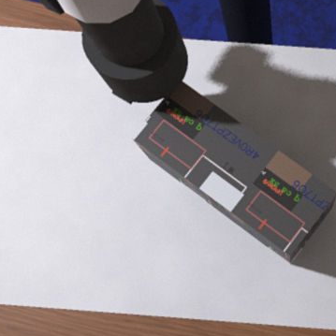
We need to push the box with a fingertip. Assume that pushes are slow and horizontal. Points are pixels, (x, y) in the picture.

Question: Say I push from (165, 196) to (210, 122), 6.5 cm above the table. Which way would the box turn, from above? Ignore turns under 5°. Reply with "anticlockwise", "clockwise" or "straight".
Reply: clockwise
